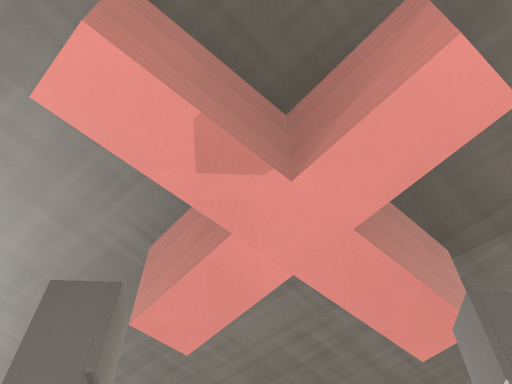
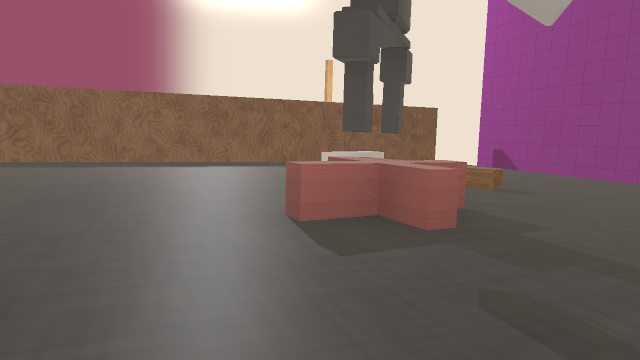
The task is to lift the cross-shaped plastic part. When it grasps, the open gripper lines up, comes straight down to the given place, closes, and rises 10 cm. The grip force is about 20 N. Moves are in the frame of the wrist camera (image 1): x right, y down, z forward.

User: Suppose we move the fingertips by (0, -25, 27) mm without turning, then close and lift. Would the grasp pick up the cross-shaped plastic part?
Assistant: Yes.

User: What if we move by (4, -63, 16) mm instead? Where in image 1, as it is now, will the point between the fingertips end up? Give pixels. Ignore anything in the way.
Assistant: (303, 50)

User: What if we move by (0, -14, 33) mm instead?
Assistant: (284, 234)

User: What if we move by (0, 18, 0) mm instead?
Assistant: (292, 381)

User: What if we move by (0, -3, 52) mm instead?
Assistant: (281, 260)
